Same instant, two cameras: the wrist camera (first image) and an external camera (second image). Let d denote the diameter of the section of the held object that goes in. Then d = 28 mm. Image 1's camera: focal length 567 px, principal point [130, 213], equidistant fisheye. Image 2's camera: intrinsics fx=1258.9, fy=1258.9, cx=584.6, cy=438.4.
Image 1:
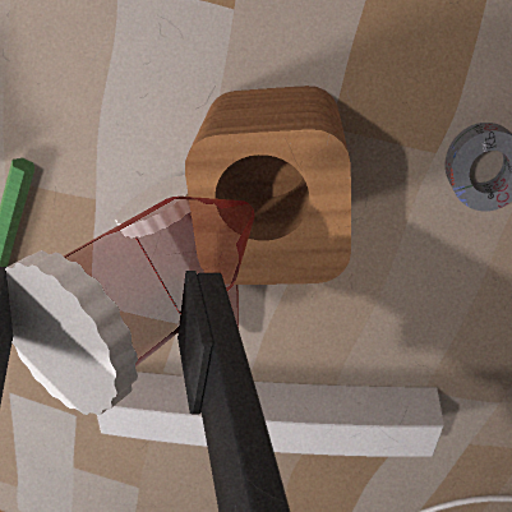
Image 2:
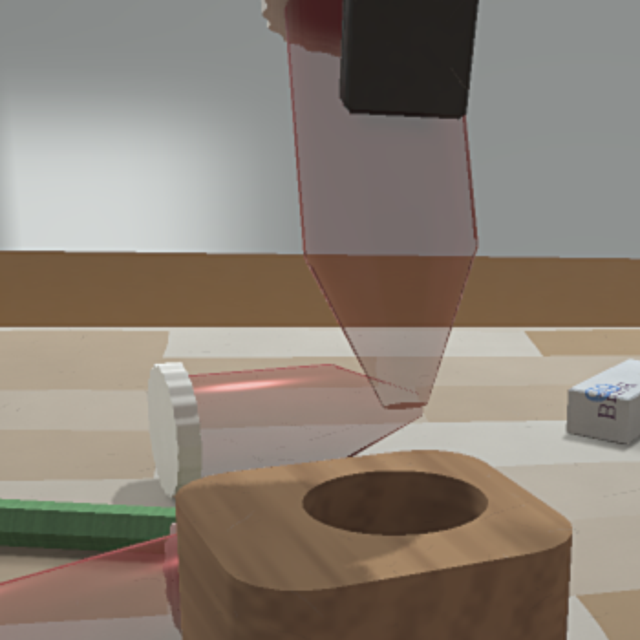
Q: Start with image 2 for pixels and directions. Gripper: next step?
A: Tilt the held object's tail end 5° to the right and 25° toward the viewer, pivoting on its tip. Shift the held object 1.3 mm to the left and 4.9 mm toward the viewer. Then slide it straight in.
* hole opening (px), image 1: [262, 199]
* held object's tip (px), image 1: [244, 212]
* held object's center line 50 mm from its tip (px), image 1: [125, 294]
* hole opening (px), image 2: [396, 500]
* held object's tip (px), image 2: [405, 405]
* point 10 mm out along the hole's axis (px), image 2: [396, 440]
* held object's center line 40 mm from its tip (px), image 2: [384, 163]
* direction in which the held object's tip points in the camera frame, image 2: [0.10, 0.99, -0.12]
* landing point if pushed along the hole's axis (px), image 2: [404, 490]
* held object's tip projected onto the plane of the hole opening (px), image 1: [248, 190]
